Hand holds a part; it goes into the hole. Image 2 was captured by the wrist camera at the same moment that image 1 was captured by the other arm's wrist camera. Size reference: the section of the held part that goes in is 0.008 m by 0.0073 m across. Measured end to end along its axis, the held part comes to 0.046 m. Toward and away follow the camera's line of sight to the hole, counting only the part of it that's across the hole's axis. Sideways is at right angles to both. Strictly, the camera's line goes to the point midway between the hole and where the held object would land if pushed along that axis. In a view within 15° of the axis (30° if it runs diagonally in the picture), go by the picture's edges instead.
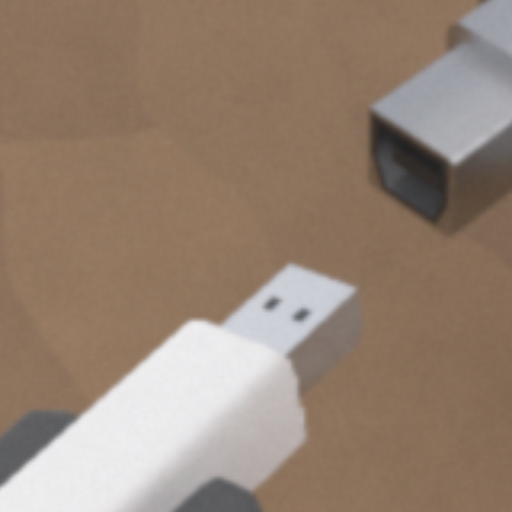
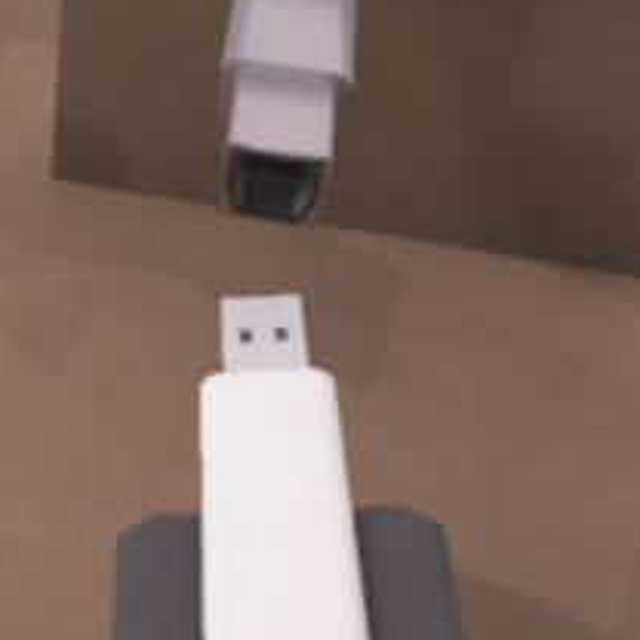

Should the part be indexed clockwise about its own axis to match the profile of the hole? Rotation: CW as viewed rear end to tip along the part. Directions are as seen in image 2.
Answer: Yes
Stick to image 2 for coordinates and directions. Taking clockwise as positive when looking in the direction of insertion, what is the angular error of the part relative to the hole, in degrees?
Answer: -12°
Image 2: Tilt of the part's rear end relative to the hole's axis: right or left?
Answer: Right
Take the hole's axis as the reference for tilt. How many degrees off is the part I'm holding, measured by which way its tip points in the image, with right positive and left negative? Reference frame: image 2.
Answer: -7°
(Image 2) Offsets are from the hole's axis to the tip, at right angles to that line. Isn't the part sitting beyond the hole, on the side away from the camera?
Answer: Yes
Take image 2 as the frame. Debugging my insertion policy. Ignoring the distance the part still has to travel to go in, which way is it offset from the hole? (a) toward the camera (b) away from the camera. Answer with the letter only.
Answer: b
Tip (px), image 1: (330, 304)
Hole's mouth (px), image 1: (409, 173)
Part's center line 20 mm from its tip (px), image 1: (194, 430)
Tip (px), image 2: (262, 321)
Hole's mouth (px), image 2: (272, 186)
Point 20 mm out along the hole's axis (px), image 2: (258, 318)
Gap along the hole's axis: 11.8 mm
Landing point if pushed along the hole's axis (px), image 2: (270, 245)
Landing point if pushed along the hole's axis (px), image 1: (416, 240)
